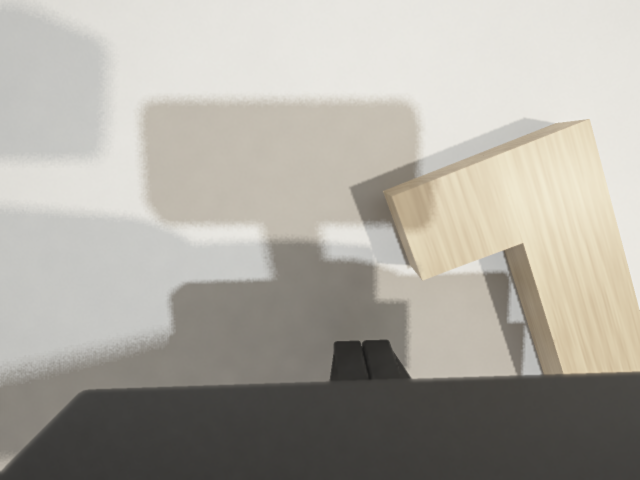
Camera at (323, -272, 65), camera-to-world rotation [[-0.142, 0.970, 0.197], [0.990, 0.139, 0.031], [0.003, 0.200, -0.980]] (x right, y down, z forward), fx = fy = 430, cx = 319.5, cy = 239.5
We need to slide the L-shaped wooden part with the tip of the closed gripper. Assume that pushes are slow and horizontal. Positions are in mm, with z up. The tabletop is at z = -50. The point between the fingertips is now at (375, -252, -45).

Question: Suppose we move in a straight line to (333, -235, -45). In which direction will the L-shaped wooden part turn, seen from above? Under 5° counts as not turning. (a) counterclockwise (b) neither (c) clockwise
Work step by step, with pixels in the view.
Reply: The push goes from (361, 351) to (452, 211).
In the view, it goes mostly up.
The center of mass is at (539, 263). Projected to the push's height, it's at (535, 261).
The push's line passes left of the center of mass.
Pushing up, left of the center of mass, turns it clockwise.
Answer: c

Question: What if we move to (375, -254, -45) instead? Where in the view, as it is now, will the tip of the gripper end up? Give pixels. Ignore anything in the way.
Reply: (355, 350)

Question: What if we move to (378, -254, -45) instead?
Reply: (354, 363)

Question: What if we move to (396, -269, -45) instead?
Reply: (292, 412)

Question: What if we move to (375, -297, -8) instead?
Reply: (145, 409)
